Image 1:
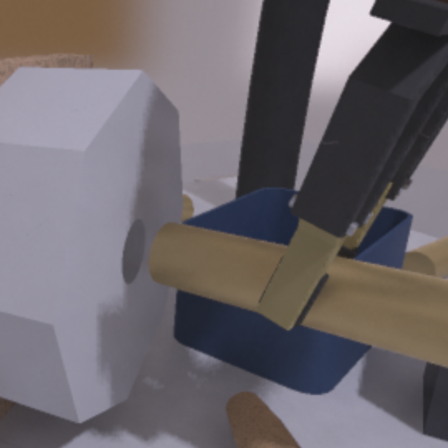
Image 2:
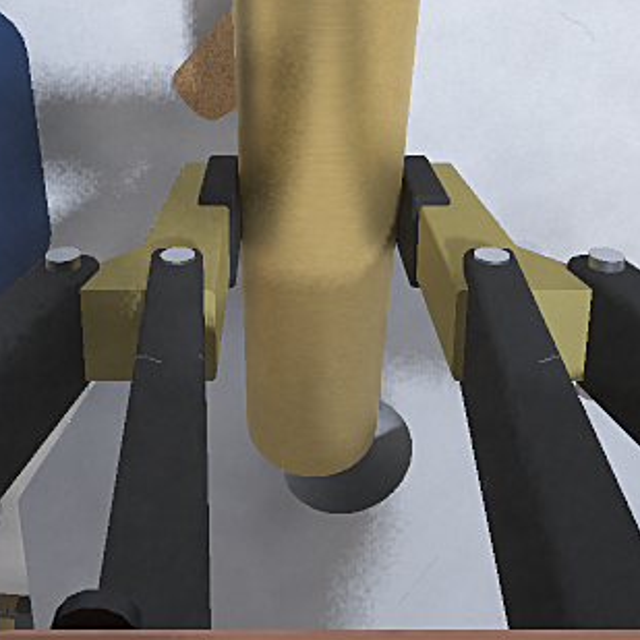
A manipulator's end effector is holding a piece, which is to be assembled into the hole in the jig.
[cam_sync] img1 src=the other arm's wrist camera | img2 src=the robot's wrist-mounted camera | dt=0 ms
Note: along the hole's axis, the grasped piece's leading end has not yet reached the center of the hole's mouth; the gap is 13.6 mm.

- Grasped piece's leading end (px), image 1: (165, 252)
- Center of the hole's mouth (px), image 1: (134, 251)
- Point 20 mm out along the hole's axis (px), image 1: (176, 259)
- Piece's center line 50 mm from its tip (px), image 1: (274, 279)
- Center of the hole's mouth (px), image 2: (345, 450)
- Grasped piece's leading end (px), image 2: (311, 416)
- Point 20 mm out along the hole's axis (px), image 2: (328, 394)
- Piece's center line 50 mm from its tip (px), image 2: (317, 251)
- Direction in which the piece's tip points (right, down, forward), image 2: [0.00, 0.84, 0.55]
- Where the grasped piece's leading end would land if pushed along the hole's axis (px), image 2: (324, 453)
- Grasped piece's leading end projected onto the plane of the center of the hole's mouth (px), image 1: (137, 248)

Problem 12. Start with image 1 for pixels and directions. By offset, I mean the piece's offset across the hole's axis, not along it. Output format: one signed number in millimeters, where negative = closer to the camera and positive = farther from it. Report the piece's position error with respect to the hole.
4.7

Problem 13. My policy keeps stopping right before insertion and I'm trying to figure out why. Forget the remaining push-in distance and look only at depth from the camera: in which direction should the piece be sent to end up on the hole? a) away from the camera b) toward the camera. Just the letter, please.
b

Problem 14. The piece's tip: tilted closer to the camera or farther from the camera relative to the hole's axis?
Farther

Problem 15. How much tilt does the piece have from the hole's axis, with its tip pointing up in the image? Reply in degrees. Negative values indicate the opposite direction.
4

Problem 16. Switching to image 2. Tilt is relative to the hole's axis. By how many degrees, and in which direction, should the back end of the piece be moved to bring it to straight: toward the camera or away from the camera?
4°, away from the camera
